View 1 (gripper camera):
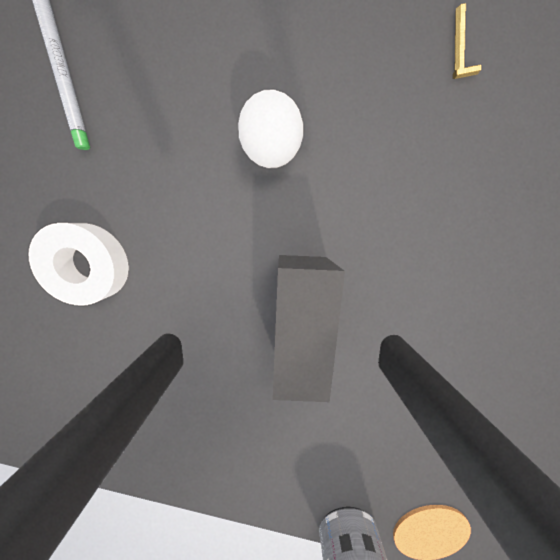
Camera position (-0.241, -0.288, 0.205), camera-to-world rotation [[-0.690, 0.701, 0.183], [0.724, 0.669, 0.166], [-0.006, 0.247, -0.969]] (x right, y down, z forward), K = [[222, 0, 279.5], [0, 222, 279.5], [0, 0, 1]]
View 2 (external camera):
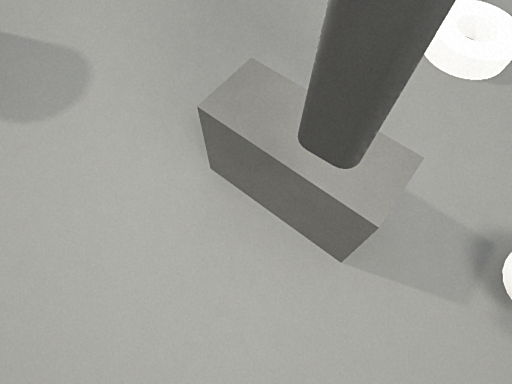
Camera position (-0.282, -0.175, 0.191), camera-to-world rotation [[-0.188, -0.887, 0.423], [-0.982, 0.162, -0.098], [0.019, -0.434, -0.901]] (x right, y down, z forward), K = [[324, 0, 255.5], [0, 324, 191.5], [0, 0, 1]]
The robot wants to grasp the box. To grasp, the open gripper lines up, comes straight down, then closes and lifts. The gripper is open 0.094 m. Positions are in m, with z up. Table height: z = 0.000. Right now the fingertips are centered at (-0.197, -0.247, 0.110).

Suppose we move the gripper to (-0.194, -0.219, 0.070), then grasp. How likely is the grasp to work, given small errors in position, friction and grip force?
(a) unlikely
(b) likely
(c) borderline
a

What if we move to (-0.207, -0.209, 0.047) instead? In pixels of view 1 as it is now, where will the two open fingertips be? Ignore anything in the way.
(264, 327) and (385, 328)

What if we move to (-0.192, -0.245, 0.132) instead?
(154, 394) and (394, 396)

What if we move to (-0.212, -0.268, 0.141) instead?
(117, 336) and (412, 338)

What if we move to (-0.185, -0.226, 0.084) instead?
(215, 362) and (367, 363)
